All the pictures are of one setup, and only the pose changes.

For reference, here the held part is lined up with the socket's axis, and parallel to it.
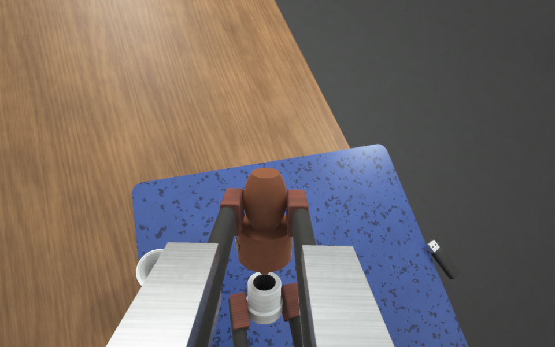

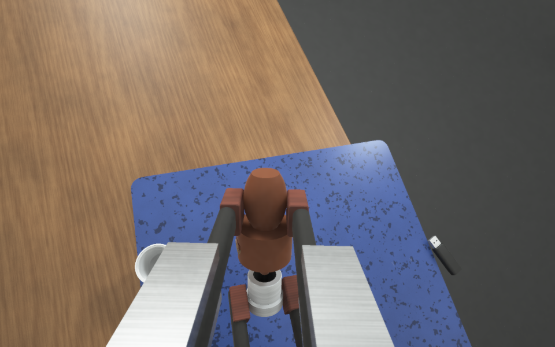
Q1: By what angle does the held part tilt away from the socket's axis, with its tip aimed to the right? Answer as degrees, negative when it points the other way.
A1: 0.0
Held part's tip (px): [264, 271]
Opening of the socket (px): [264, 274]

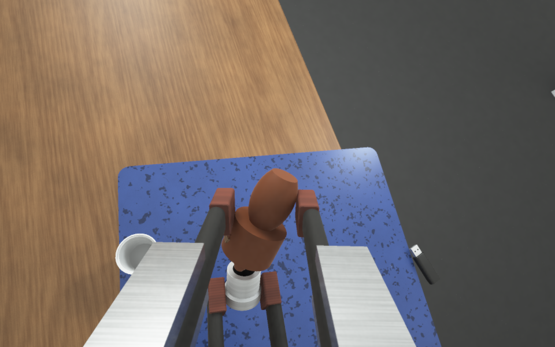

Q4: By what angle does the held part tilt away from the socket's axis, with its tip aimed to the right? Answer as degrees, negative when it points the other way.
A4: -19.1
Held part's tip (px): [238, 268]
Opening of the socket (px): [244, 268]

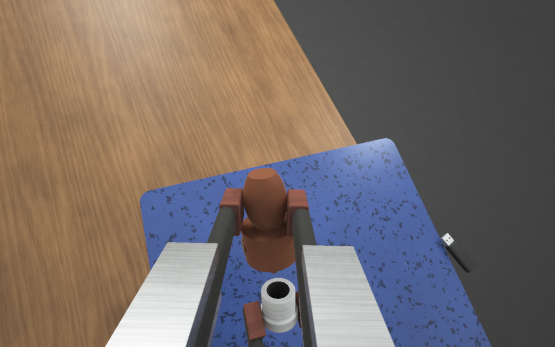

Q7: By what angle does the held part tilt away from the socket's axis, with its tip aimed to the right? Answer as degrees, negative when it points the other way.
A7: 3.5
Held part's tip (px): [274, 270]
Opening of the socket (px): [278, 289]

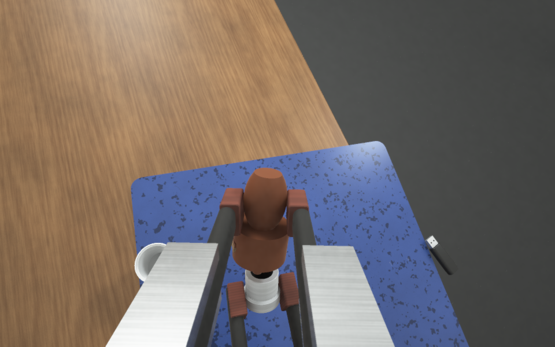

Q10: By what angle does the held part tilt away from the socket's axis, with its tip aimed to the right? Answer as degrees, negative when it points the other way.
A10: -5.2
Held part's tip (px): [257, 271]
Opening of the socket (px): [261, 271]

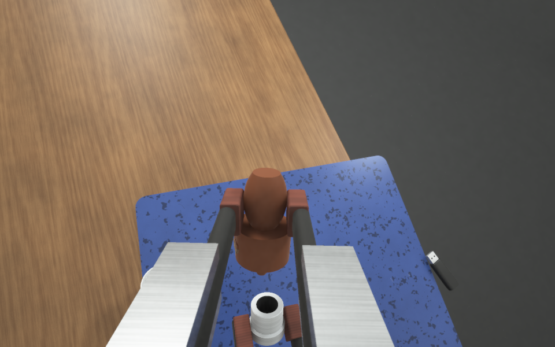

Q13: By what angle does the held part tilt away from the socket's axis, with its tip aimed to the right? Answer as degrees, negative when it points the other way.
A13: -2.2
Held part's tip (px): [261, 272]
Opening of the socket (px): [267, 304]

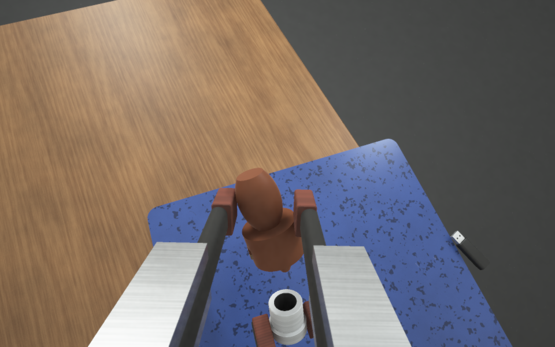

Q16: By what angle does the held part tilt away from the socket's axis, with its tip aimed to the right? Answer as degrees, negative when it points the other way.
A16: 11.8
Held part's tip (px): [285, 269]
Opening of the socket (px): [285, 301]

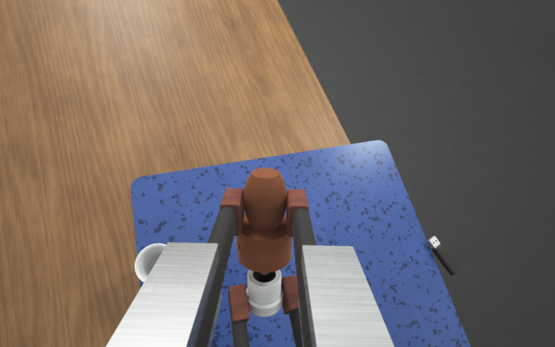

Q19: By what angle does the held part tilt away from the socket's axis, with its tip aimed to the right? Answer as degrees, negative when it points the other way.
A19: 0.1
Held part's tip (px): [264, 271]
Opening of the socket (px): [264, 274]
